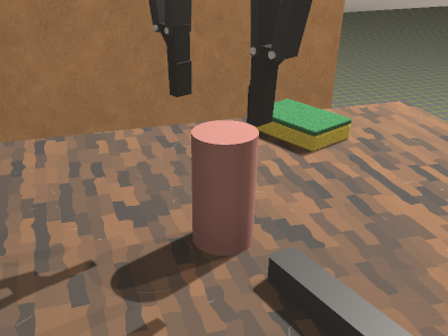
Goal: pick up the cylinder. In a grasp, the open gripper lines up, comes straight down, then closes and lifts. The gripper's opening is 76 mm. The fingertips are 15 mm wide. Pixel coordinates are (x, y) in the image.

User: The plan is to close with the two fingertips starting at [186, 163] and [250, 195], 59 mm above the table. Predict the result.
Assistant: It's held firmly, and lifts cleanly.
